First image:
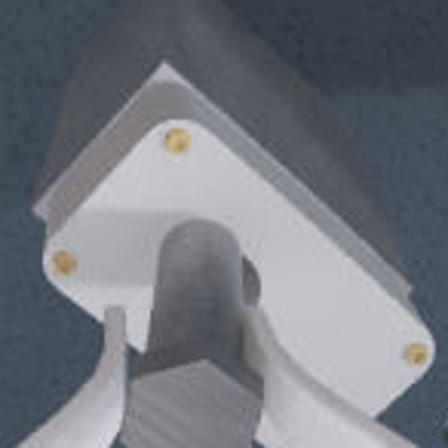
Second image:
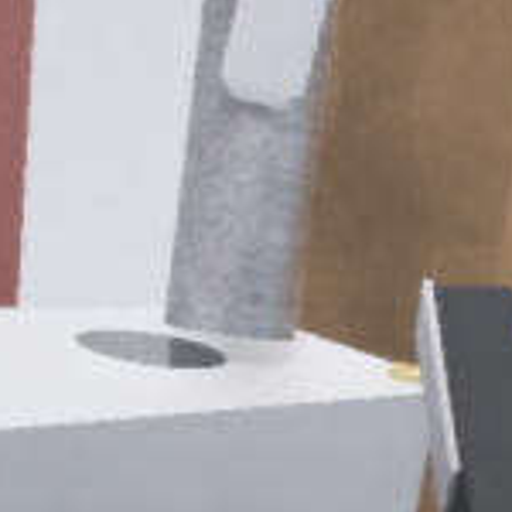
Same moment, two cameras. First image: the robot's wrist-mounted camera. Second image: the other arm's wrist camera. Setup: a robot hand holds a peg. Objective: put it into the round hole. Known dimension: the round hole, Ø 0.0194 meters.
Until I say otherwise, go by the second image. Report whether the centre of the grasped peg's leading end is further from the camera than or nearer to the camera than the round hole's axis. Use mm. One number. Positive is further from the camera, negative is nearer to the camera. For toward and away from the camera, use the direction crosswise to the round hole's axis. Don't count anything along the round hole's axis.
2.8
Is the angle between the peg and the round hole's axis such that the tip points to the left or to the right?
Right
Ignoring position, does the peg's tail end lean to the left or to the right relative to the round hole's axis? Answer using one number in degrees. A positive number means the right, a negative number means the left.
-1.9
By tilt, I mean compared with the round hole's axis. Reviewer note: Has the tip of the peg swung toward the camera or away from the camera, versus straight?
The tip has swung 7.0° toward the camera.
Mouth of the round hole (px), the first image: [215, 290]
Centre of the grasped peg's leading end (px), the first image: [200, 257]
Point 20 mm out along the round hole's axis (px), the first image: [226, 336]
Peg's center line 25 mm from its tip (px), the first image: [196, 319]
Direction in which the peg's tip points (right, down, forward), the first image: [0.12, -0.50, 0.85]
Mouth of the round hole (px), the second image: [151, 348]
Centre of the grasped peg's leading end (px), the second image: [229, 331]
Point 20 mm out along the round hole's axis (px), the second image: [175, 189]
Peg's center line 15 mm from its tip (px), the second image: [243, 214]
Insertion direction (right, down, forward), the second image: [-0.16, 0.97, 0.20]
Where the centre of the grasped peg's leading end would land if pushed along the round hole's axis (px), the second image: [225, 354]
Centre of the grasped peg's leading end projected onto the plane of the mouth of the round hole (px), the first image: [198, 251]
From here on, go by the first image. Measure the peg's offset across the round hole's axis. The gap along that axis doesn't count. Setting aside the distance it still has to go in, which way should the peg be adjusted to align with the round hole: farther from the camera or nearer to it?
Farther
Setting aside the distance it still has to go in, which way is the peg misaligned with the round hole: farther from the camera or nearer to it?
Nearer
